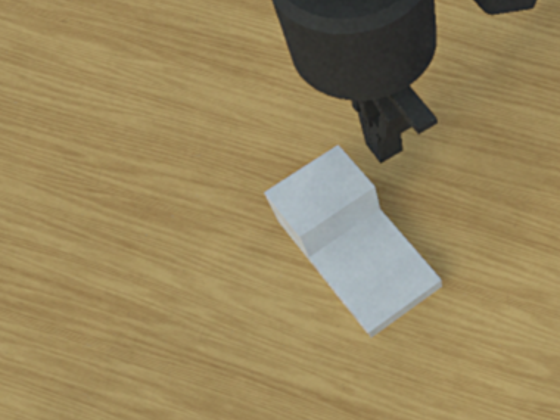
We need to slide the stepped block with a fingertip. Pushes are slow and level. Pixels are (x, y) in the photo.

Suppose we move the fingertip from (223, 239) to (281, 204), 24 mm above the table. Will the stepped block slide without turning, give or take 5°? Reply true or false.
false
